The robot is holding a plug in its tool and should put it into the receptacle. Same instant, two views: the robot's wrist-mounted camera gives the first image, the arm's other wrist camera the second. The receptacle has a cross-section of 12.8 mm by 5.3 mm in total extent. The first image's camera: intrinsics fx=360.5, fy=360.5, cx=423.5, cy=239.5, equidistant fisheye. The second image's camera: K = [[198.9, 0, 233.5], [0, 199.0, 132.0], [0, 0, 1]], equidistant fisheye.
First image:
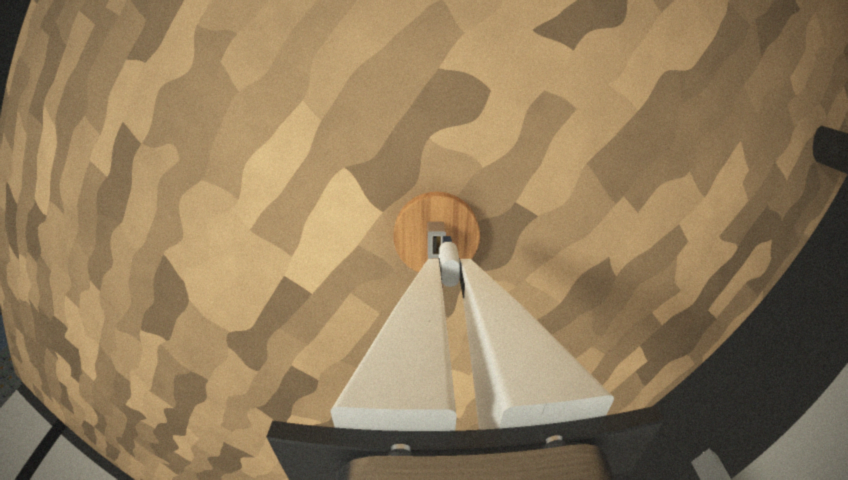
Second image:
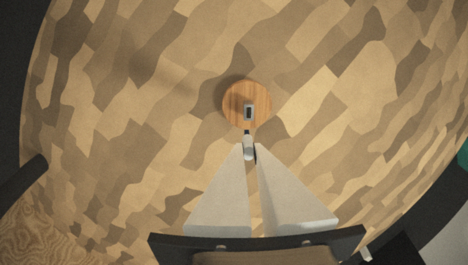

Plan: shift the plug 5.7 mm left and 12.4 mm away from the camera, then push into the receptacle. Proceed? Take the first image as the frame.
Not yet. Tilt the plug's back end 2.8° away from the camera, pivoting on its tip. Then make that move, and push it straight in.
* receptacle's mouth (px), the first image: (436, 245)
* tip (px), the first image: (446, 246)
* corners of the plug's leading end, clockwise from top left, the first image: (442, 235), (451, 235), (450, 256), (442, 256)
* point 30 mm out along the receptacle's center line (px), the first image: (438, 267)
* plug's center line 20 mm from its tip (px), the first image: (448, 261)
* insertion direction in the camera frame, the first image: [0.00, -0.40, 0.92]
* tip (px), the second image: (246, 135)
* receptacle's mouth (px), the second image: (248, 112)
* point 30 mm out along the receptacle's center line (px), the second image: (251, 122)
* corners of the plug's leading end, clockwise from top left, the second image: (244, 129), (248, 129), (248, 140), (243, 140)
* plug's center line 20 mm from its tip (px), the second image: (247, 145)
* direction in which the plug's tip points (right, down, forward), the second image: [0.00, -0.45, 0.89]
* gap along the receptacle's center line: 30.0 mm
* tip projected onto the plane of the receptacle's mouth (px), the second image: (244, 123)
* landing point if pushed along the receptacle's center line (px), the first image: (443, 226)
